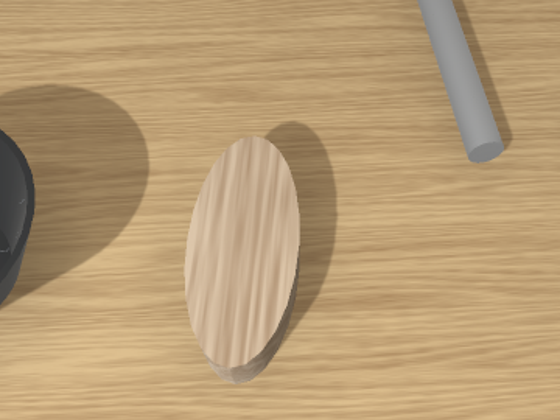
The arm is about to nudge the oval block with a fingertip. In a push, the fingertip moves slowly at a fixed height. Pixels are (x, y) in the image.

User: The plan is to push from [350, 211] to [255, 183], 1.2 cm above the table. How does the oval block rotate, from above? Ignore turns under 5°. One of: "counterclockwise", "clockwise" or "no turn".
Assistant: counterclockwise
